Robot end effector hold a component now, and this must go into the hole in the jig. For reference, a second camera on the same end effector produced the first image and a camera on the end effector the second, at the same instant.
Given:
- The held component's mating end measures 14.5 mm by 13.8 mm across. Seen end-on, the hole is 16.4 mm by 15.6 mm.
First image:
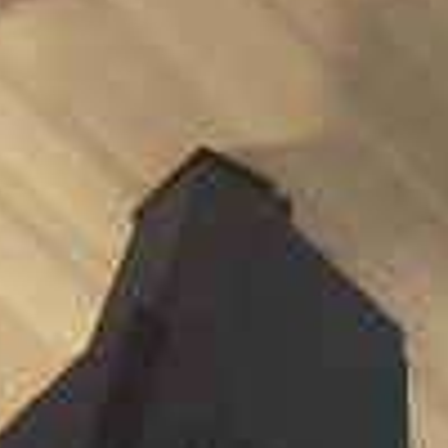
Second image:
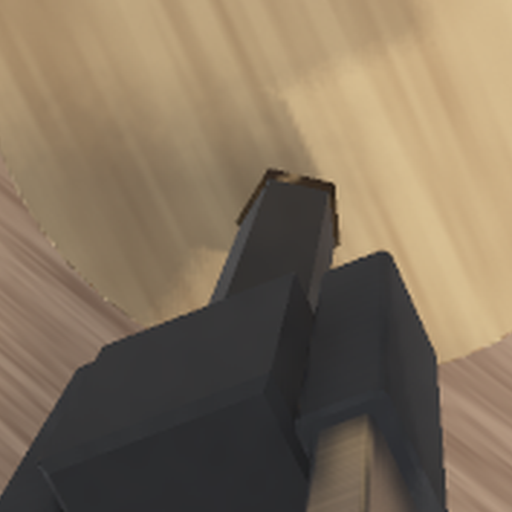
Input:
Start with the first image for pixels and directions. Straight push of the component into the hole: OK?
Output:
Yes. It's lined up and straight, so guide it straight in.
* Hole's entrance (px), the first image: [216, 227]
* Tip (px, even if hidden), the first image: [215, 231]
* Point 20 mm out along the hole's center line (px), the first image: [193, 316]
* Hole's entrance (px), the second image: [291, 218]
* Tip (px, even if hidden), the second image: [291, 221]
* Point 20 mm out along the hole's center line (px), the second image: [275, 274]
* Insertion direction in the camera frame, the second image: [-0.01, -0.22, 0.98]
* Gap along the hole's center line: 1.1 mm
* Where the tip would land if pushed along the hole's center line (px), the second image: [291, 218]
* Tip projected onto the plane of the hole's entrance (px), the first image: [216, 227]
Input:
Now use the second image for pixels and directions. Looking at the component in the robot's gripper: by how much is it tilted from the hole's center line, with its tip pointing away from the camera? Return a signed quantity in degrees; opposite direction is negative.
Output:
0
